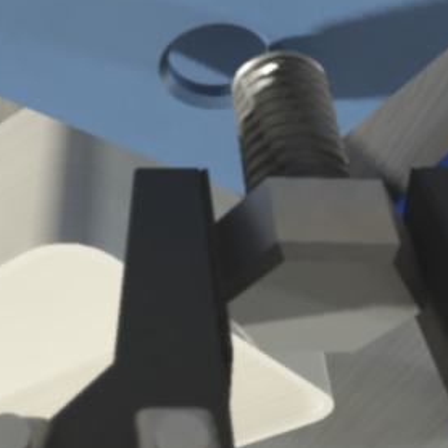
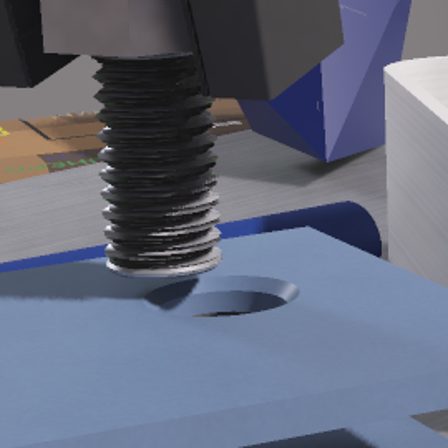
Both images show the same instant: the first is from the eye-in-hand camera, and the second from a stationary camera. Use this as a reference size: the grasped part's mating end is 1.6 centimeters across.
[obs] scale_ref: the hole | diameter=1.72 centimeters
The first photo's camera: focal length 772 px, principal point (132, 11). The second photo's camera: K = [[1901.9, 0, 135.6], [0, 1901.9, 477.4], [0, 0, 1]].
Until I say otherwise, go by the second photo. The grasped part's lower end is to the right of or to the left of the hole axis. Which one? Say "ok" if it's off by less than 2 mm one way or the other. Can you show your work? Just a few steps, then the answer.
Tip at (164, 265), hole at (221, 295)
Gap along the axis ≈ 2.9 mm
Pushed straight in, it lands at (165, 286)
Its miss has a component of 55.3 px to the left
Scale that way ≈ 7.58 px/mm
Offset = 55.3 / 7.58 = 7.3 mm
Final answer: Left
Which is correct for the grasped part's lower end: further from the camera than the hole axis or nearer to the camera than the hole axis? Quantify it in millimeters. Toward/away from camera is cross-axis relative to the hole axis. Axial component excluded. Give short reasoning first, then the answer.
The second photo: tip at (164, 265), hole at (221, 295)
The first photo: tip at (278, 82), hole at (219, 68)
Let g be the gap along the axis, d the offset away from the second photo's camera, and s the offset to the right in the second photo
s ≈ -7.3 mm
In the second photo it looks 4.4 mm out along the axis: 0.97 g + 0.25 d = 4.4
In the first photo it looks 9.5 mm across the axis (right is positive): 0.48 d - 0.88 s = 9.5
Solving: g = 2.9 mm, d = 6.4 mm
Final answer: 6.4 mm further
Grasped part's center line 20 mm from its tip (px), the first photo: (296, 179)
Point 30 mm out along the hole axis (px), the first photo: (237, 218)
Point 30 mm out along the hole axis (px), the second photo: (208, 62)
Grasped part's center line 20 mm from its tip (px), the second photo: (155, 115)
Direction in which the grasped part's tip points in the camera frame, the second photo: [0.06, 0.94, 0.34]
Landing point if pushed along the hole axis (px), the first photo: (275, 70)
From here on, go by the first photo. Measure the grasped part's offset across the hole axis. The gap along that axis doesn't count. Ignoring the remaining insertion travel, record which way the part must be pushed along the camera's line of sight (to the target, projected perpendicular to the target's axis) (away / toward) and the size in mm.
Toward, 2.5 mm
